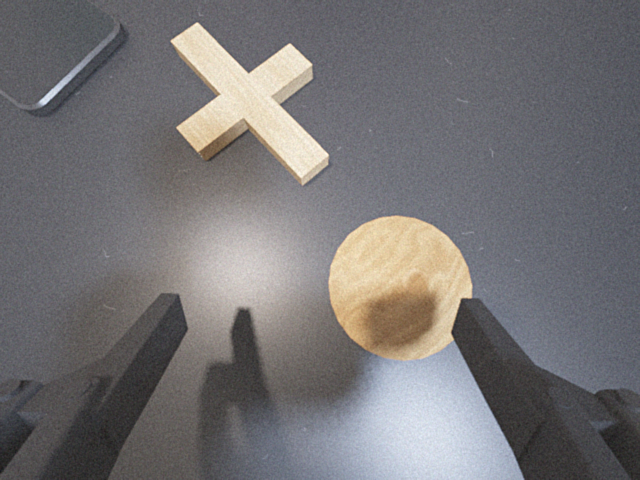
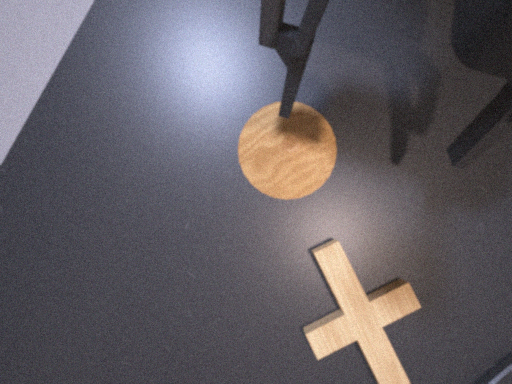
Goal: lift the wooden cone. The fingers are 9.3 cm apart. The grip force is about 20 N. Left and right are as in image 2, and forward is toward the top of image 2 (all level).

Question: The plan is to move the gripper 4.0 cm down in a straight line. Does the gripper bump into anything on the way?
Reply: Yes.
